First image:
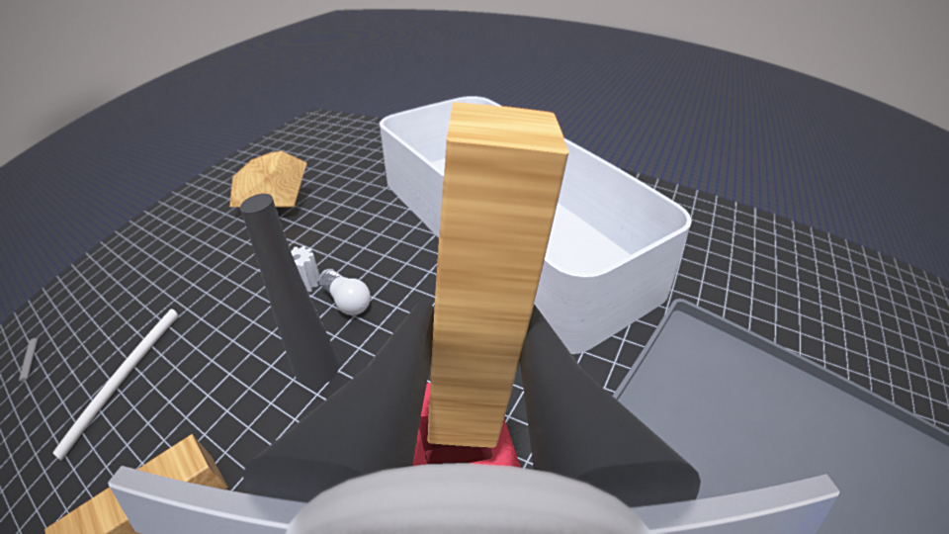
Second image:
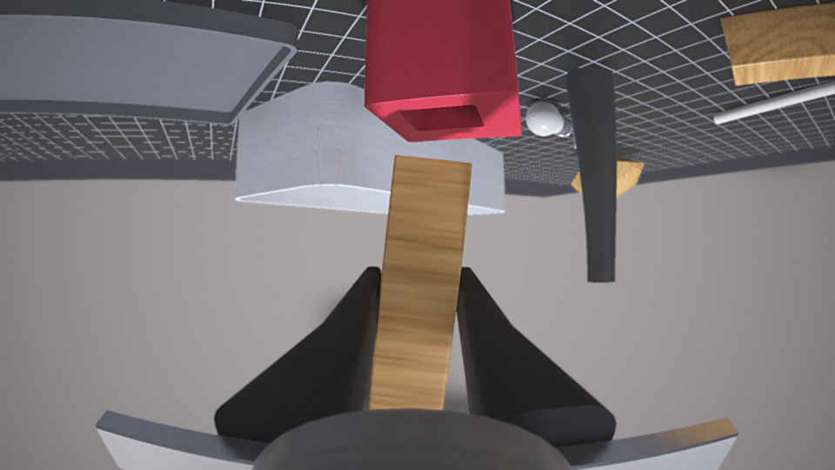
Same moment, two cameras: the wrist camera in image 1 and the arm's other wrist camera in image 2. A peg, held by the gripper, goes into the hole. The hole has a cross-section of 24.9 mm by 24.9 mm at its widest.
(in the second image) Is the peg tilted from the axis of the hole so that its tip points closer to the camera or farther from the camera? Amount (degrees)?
closer, 1.5 degrees
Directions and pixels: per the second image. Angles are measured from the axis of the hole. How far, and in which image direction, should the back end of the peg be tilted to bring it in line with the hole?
7.0° to the right
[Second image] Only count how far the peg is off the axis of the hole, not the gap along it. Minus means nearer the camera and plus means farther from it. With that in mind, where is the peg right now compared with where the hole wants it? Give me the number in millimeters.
-0.7 mm
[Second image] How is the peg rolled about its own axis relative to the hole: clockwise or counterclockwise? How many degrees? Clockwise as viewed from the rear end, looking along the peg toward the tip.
clockwise, 14.5 degrees
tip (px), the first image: [463, 417]
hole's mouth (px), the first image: [454, 437]
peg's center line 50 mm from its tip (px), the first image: [477, 318]
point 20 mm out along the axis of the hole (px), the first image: [451, 409]
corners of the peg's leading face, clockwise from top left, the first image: [432, 388], [495, 392], [496, 447], [427, 443]
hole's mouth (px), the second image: [444, 119]
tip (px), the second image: [432, 165]
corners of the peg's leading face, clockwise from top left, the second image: [394, 154], [472, 163], [465, 174], [398, 166]
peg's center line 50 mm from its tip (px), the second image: [416, 315]
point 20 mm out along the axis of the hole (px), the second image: [445, 176]
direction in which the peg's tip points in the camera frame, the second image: [0.11, -0.99, -0.01]
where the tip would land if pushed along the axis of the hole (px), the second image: [431, 118]
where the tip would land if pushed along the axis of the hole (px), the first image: [464, 438]
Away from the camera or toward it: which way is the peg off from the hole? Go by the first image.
toward
